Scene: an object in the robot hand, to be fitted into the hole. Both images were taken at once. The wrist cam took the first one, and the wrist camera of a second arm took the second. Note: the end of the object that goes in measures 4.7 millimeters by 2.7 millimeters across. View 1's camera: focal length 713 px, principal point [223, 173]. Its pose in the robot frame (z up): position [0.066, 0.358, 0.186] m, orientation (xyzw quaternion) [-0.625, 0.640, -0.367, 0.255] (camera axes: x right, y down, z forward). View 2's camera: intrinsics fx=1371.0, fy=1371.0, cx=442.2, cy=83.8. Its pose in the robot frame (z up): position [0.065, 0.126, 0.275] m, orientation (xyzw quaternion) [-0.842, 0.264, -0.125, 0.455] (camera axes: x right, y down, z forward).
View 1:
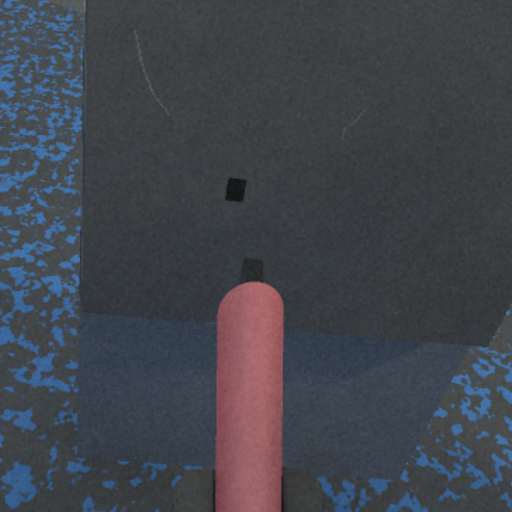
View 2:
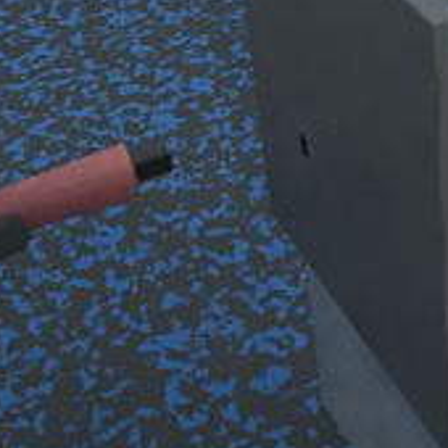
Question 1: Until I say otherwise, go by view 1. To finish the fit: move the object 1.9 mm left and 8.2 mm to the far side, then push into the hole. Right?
Not yet. Swing the object's tail end 2° right, pivoting on its tip. Then make that move, and guide it straight in.
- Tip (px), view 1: [250, 269]
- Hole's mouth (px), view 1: [235, 190]
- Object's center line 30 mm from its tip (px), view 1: [248, 470]
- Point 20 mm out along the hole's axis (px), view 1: [237, 269]
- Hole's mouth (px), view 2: [304, 146]
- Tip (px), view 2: [170, 157]
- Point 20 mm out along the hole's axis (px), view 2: [214, 177]
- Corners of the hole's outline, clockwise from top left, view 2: [299, 132], [306, 140], [308, 161], [302, 152]
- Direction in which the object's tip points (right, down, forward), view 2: [0.89, -0.30, 0.34]
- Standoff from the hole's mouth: 28.3 mm
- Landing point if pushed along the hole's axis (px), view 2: [301, 114]
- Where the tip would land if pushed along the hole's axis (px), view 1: [245, 152]
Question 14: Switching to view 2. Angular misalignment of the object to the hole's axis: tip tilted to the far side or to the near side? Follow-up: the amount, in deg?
Near side, 3°
